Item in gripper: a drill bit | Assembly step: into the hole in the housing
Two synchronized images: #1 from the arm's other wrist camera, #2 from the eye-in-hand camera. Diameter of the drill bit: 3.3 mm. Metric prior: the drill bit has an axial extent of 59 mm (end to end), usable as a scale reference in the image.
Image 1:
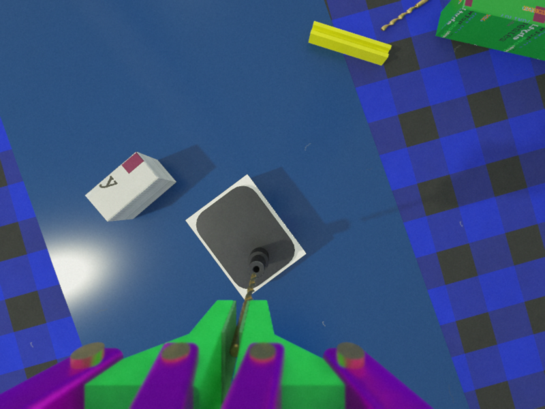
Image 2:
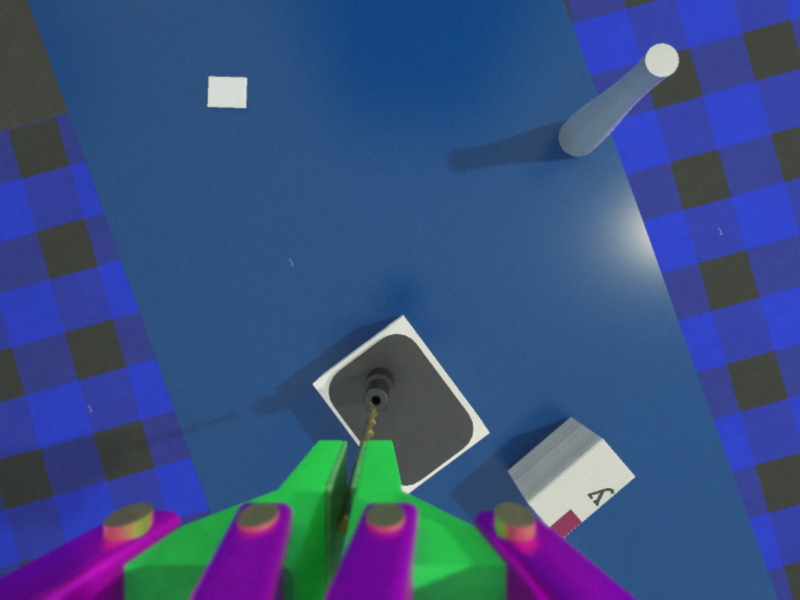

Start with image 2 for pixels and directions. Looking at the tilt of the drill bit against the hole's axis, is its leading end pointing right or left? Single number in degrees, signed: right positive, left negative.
0
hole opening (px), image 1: (256, 269)
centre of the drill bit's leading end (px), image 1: (254, 275)
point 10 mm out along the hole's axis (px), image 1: (254, 275)
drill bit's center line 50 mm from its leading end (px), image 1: (240, 331)
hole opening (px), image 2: (375, 401)
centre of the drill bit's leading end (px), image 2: (374, 410)
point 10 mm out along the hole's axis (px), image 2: (373, 409)
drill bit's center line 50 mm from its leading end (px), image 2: (353, 496)
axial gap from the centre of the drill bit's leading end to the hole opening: 10 mm
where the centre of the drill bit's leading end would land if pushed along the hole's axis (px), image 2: (376, 401)
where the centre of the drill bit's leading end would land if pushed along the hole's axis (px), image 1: (256, 269)
